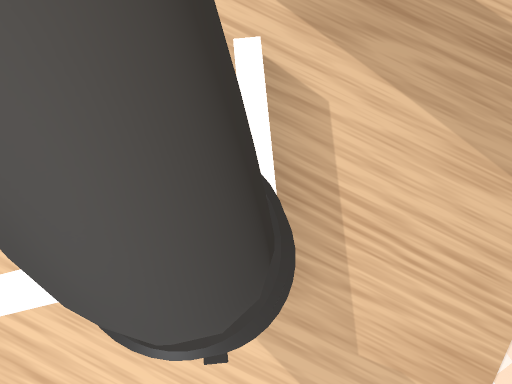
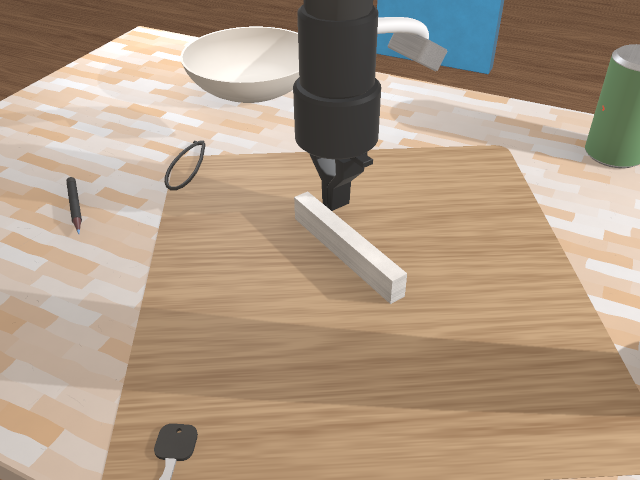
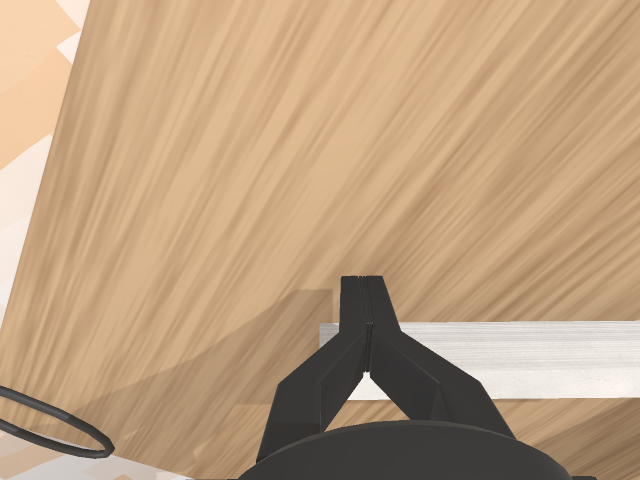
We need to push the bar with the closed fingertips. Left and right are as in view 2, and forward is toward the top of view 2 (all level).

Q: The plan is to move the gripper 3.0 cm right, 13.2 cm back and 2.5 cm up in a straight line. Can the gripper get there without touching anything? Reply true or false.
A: false
